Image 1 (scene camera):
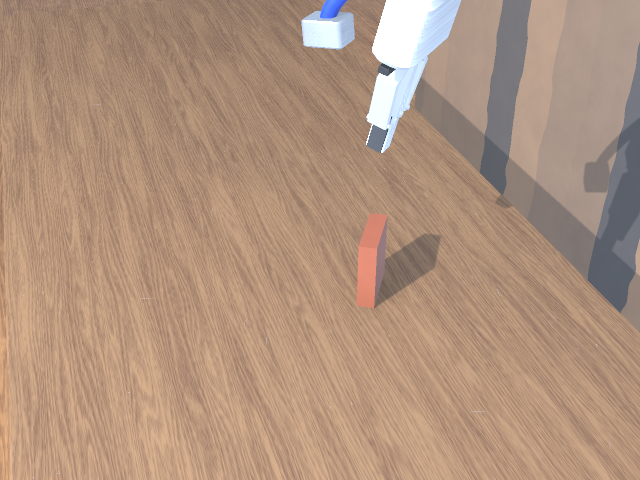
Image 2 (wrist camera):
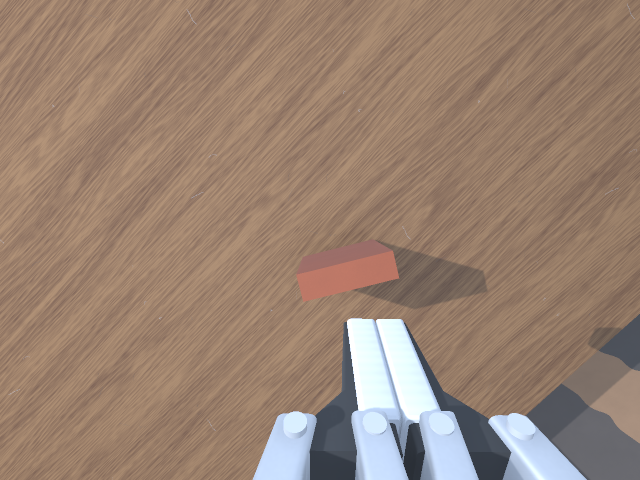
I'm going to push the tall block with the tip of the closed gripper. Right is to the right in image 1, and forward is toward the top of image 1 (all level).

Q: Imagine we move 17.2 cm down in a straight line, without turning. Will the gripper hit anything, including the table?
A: Yes.
